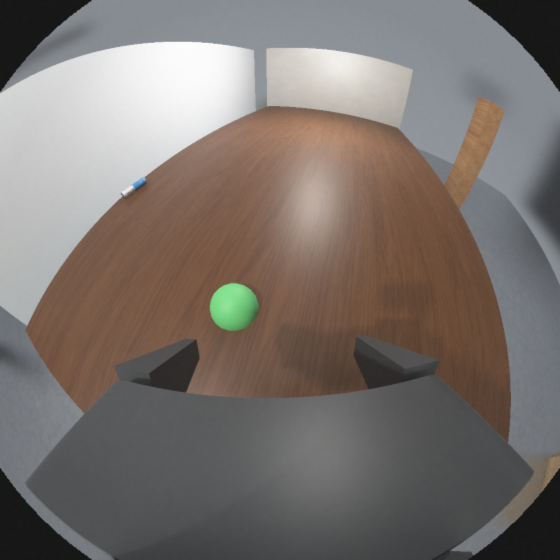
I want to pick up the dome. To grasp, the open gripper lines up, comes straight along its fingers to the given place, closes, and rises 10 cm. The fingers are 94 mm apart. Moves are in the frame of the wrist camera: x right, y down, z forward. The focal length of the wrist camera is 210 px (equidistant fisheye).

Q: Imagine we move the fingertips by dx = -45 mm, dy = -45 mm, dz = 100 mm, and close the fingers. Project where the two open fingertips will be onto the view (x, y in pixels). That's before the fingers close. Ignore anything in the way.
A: (193, 276) and (279, 274)

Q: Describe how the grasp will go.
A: The fingers miss it, and close on air.
